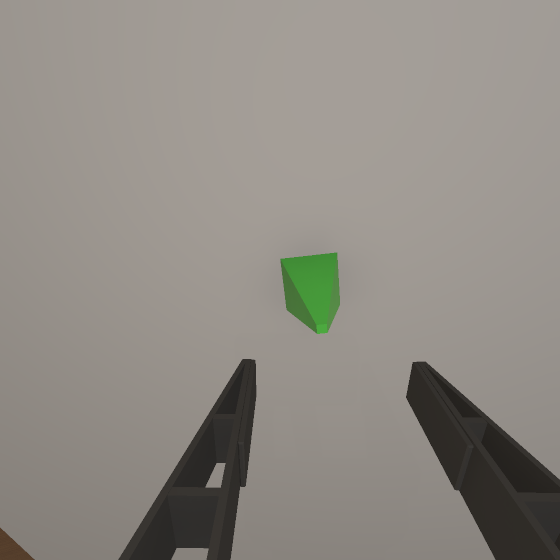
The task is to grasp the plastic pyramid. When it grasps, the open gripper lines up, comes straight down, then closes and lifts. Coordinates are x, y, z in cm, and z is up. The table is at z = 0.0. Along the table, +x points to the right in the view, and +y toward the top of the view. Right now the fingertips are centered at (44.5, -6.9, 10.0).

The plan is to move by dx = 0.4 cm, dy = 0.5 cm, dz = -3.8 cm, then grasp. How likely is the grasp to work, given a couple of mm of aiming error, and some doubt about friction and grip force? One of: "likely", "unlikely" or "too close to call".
too close to call

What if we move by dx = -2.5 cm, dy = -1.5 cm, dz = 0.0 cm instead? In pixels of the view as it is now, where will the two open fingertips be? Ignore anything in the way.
(195, 408) and (341, 410)

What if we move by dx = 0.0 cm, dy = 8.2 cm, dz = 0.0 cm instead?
(248, 144) and (450, 145)

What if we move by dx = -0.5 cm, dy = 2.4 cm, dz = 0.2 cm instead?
(239, 324) and (406, 326)

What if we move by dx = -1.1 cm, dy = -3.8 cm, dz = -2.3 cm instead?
(240, 410) and (358, 412)
